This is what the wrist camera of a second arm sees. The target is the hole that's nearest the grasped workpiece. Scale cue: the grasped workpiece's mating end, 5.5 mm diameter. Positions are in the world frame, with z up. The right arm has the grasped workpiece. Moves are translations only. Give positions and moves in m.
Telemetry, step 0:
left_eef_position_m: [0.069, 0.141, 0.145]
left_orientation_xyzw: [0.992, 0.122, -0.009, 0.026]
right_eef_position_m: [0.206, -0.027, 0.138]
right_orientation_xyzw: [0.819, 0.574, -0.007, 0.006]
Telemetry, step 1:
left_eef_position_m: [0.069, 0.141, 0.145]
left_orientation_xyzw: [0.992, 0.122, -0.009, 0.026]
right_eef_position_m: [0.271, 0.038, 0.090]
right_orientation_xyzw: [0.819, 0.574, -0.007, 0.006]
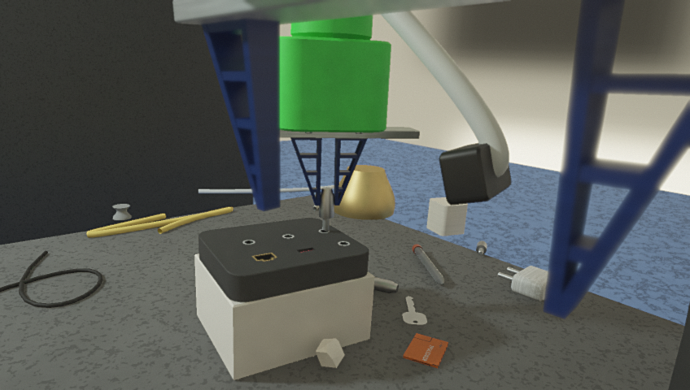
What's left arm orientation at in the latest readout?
[0.992, 0.122, -0.009, 0.026]
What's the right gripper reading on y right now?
0.038 m
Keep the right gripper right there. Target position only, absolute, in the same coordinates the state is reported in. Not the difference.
[0.271, 0.038, 0.090]
